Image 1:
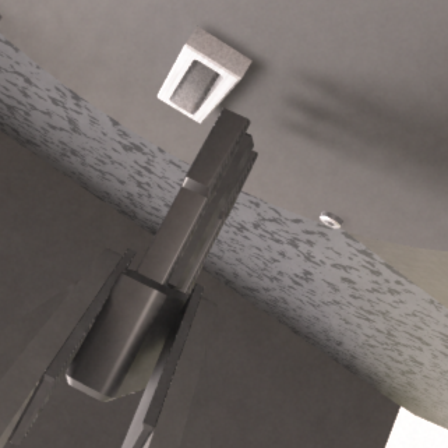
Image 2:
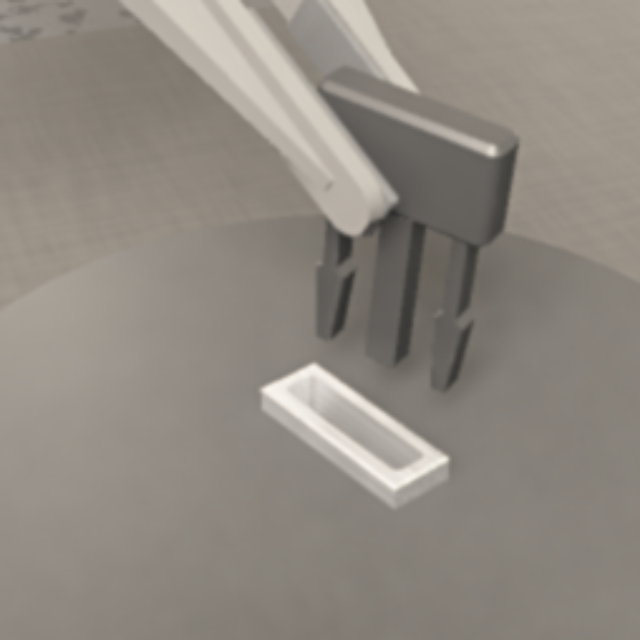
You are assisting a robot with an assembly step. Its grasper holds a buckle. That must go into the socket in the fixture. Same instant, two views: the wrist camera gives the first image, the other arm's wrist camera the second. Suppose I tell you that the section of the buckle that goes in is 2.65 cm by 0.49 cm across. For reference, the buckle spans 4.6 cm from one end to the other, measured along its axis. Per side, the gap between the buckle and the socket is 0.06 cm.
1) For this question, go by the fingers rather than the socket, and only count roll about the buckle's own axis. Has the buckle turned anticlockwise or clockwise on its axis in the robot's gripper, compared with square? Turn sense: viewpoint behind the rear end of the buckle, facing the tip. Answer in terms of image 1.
Anticlockwise
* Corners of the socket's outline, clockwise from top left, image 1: [194, 57], [225, 76], [193, 116], [168, 100]
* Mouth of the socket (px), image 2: [352, 421]
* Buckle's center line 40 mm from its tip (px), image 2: [414, 138]
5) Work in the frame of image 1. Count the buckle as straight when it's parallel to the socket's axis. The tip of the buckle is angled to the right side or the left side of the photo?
It is angled to the left side.
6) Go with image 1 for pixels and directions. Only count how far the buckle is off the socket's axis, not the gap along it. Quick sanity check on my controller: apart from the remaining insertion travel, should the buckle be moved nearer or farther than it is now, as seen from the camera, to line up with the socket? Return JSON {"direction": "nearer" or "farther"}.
{"direction": "farther"}
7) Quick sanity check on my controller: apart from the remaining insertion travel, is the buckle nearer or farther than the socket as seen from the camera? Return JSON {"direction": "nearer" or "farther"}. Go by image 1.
{"direction": "nearer"}
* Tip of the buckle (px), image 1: [242, 133]
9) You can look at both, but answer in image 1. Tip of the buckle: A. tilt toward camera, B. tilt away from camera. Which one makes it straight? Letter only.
B
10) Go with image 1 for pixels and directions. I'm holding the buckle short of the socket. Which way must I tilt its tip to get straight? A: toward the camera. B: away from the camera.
B
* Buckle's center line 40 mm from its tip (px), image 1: [129, 351]
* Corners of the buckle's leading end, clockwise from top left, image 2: [314, 336], [331, 321], [459, 378], [443, 393]
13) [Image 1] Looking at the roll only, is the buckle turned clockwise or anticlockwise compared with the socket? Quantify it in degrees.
Anticlockwise, 19 deg
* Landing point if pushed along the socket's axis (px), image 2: [386, 377]
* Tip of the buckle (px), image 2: [386, 357]
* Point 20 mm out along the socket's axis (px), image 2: [350, 314]
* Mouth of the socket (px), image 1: [193, 89]
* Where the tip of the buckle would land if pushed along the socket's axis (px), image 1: [253, 114]
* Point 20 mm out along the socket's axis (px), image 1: [135, 182]
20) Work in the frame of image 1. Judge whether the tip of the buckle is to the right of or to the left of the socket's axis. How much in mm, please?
Right, 11.6 mm
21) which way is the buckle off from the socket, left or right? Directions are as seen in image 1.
right
